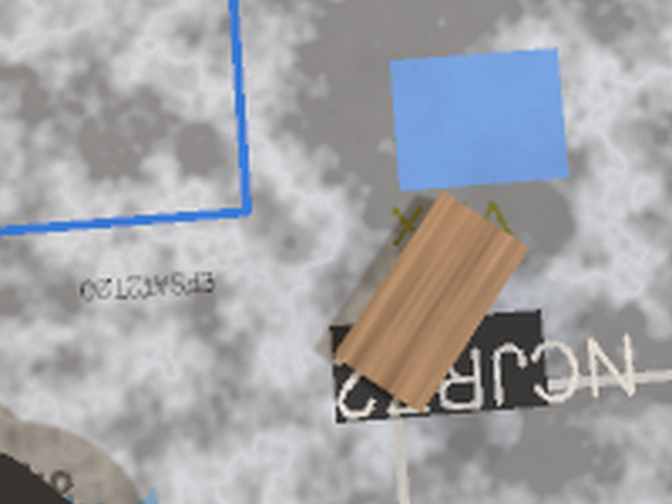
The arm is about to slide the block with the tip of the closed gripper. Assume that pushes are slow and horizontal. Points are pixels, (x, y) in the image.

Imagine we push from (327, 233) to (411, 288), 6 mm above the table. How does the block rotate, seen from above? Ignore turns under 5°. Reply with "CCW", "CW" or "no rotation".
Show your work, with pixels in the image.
In the image, it goes mostly right.
The center of mass is at (432, 302).
The push's line passes through the center of mass.
Pushing right, through the center of mass, slides it with almost no turn.
Answer: no rotation
